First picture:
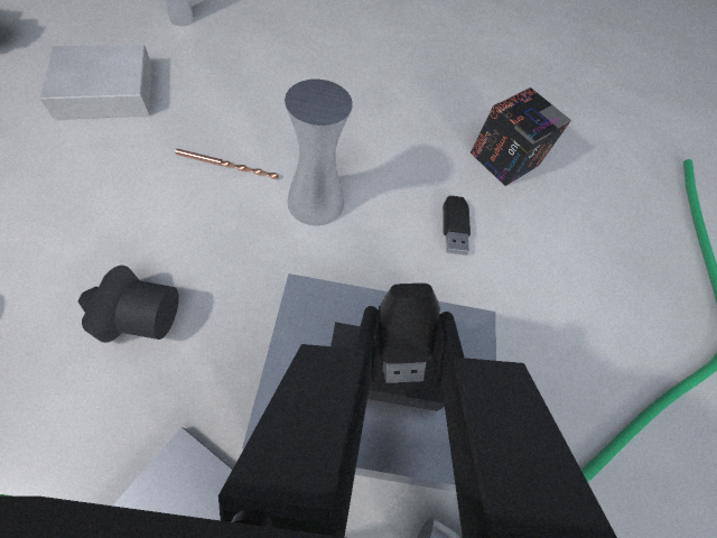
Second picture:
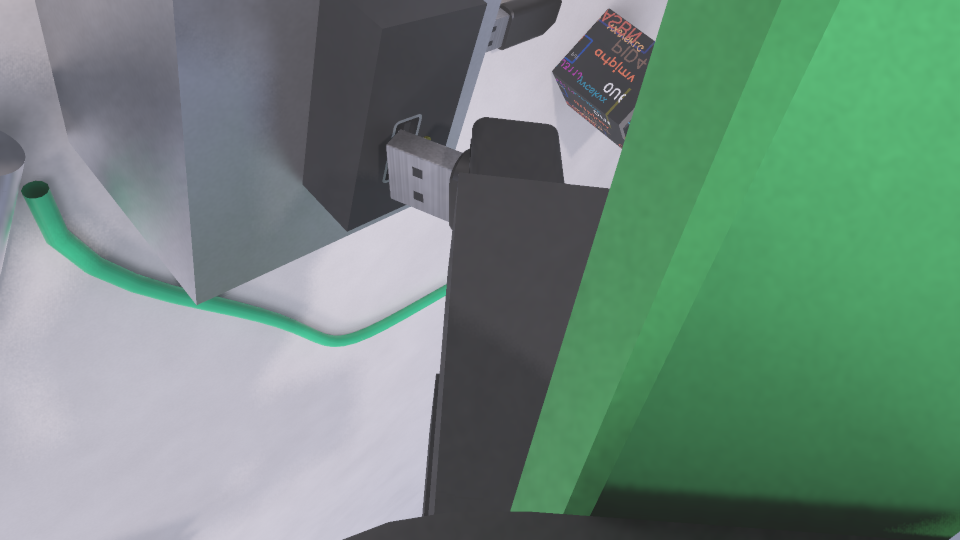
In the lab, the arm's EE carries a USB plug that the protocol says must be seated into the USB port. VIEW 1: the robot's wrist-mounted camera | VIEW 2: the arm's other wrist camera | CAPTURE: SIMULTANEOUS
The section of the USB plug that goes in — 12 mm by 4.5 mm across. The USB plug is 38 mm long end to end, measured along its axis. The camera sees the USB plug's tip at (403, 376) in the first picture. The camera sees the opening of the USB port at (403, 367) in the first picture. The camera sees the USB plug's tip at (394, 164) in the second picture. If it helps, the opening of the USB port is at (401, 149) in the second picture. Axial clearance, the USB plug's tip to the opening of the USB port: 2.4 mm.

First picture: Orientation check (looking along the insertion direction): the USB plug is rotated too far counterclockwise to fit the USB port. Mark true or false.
True

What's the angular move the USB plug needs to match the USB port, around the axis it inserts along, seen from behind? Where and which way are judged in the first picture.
10 degrees clockwise

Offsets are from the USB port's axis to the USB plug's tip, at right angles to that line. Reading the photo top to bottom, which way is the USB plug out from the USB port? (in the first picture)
Toward the bottom

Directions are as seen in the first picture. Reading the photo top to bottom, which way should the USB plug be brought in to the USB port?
Toward the top

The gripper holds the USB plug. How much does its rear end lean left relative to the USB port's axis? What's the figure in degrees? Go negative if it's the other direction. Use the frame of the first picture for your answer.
7

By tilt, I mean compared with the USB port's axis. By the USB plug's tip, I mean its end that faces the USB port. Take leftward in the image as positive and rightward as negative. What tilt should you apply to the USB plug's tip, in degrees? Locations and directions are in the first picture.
7°

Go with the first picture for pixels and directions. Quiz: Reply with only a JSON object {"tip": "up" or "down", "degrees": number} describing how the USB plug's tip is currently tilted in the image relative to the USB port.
{"tip": "down", "degrees": 20}

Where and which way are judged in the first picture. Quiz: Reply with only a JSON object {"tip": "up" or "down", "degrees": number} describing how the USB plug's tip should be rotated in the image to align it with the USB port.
{"tip": "up", "degrees": 20}

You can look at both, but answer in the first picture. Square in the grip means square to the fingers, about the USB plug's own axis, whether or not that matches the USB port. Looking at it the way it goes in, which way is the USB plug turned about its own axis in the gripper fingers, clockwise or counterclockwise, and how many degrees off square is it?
9° counterclockwise

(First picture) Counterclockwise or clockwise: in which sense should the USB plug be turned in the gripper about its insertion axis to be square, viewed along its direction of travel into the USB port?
Clockwise
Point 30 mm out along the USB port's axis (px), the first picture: (427, 337)
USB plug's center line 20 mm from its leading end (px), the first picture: (407, 336)
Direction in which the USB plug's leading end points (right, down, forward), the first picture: [0.02, 0.74, 0.67]
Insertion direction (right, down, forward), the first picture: [-0.11, 0.47, 0.87]
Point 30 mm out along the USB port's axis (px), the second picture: (525, 267)
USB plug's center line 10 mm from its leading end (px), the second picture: (448, 185)
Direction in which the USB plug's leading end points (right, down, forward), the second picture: [-0.89, -0.38, 0.25]
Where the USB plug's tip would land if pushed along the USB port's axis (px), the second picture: (385, 155)
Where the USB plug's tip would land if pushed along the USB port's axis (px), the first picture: (402, 378)

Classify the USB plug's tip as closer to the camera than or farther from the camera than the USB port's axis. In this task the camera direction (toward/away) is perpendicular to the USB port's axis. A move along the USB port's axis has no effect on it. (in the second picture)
Closer

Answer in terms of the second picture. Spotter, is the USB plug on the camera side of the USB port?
Yes
